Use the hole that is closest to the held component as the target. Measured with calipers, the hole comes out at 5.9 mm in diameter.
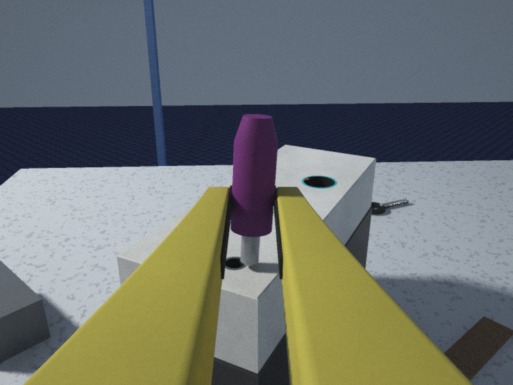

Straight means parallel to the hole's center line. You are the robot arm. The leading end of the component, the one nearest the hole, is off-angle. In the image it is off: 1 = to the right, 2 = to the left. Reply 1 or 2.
2
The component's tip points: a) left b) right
a
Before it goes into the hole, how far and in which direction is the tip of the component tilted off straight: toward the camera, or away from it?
6° toward the camera
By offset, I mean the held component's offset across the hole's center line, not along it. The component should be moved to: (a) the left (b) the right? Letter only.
a
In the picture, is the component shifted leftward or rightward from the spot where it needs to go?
It's shifted rightward.
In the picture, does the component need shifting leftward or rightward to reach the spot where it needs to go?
It needs shifting leftward.
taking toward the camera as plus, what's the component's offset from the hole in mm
+2.1 mm
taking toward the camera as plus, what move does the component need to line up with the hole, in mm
-2.1 mm
